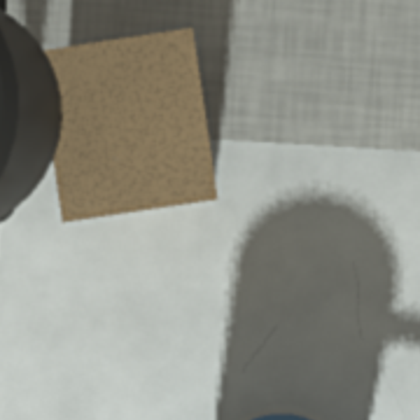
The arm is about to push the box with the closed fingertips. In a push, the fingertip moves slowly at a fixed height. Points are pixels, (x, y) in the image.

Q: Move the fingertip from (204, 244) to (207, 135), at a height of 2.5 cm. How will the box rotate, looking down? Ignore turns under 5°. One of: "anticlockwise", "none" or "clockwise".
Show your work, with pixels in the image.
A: In the image, it goes mostly up.
The center of mass is at (134, 127).
The push's line passes right of the center of mass.
Pushing up, right of the center of mass, turns it counterclockwise.
Answer: anticlockwise
